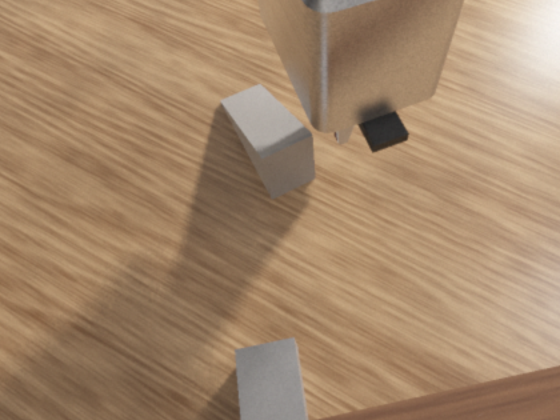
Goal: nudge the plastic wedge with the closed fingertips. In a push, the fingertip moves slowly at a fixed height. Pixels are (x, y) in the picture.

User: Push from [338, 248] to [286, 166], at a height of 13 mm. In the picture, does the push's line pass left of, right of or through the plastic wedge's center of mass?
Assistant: Through it

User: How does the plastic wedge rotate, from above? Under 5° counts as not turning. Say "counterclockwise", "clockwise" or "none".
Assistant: none
